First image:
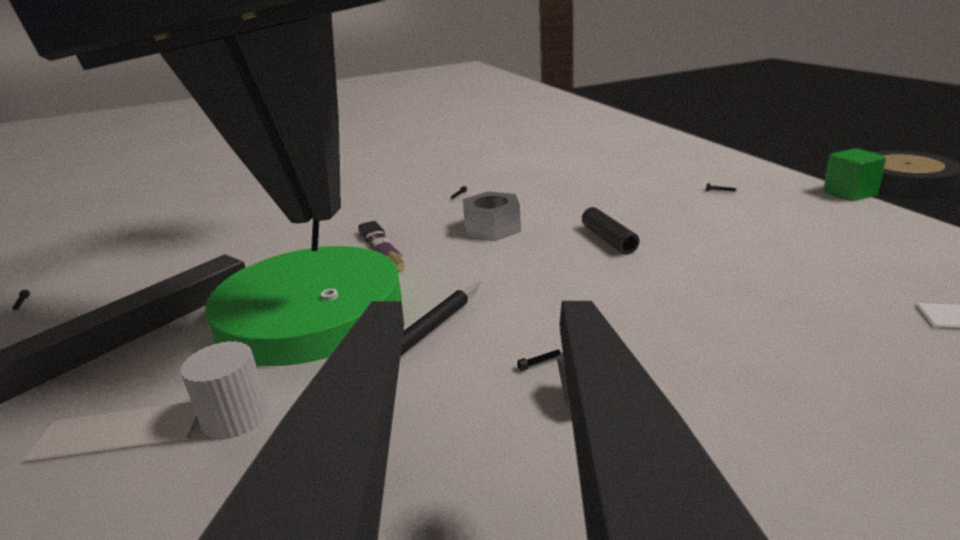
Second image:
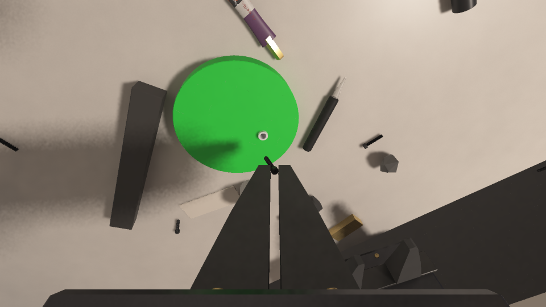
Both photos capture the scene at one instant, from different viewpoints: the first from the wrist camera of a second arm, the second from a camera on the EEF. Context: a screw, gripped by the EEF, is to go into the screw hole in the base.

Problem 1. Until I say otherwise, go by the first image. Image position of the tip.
(314, 250)
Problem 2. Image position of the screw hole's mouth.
(329, 292)
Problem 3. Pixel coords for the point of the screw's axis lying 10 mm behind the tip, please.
(315, 228)
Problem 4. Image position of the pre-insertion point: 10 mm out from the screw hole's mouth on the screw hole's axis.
(324, 272)
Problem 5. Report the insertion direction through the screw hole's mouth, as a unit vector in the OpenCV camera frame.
[0.08, 0.88, 0.46]
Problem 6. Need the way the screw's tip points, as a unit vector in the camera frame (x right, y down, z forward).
[-0.16, 0.90, 0.41]
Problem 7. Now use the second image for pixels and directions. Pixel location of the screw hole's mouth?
(263, 136)
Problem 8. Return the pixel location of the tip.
(265, 158)
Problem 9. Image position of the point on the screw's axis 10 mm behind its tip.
(271, 165)
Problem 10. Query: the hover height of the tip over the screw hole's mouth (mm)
22.6
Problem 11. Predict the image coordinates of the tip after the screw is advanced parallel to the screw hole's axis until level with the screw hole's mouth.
(262, 140)
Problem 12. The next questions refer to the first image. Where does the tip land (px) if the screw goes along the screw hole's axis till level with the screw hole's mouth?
(324, 296)
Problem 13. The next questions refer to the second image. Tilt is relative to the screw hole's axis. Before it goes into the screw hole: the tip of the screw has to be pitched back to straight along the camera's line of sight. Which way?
Toward the lens
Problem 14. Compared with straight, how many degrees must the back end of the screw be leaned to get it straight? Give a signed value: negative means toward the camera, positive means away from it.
+4°
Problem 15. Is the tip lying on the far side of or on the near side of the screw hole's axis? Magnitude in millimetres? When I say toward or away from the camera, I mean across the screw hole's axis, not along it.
3.4 mm to the far side
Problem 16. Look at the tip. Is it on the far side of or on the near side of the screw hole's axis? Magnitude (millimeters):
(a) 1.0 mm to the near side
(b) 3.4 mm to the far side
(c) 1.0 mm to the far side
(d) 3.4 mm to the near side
b
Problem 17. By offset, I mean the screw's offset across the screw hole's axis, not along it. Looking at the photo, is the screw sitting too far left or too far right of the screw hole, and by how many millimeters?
Too far left, 0.8 mm
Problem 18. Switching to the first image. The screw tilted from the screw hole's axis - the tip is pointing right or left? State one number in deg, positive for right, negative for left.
-14
